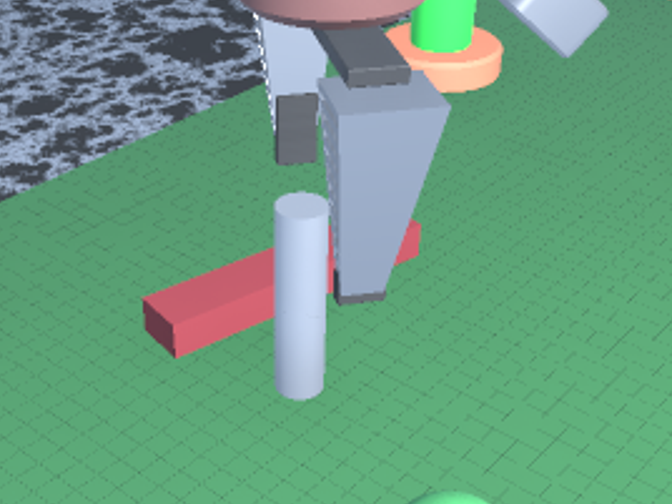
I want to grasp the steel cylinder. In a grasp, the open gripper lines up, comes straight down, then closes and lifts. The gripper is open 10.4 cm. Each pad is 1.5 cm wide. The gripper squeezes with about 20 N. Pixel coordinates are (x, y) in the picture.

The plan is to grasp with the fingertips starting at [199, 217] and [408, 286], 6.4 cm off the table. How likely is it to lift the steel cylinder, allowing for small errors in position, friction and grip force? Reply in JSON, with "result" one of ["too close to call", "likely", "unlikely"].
{"result": "likely"}
